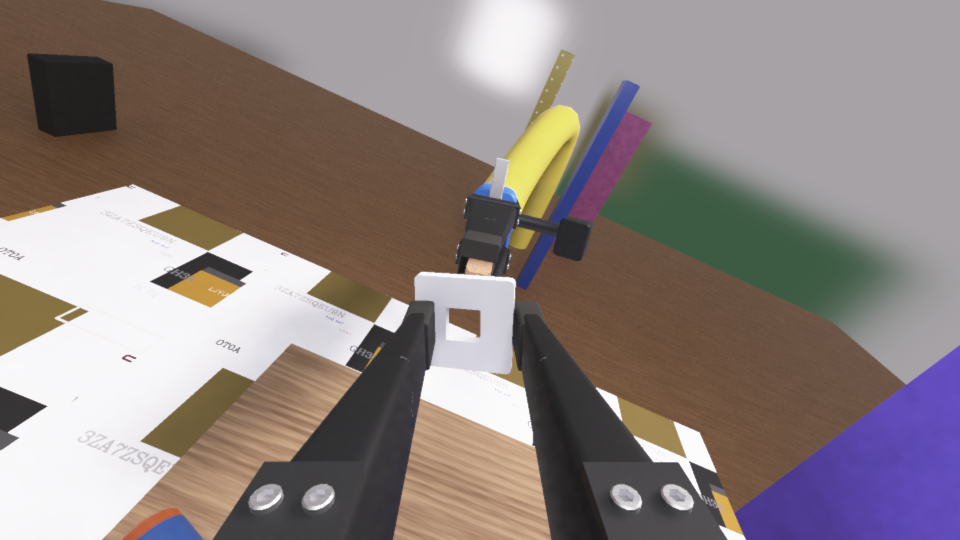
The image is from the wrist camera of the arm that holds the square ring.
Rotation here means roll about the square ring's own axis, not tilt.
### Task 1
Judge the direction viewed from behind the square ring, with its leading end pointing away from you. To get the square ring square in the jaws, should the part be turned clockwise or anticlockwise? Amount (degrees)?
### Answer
0.2° anticlockwise
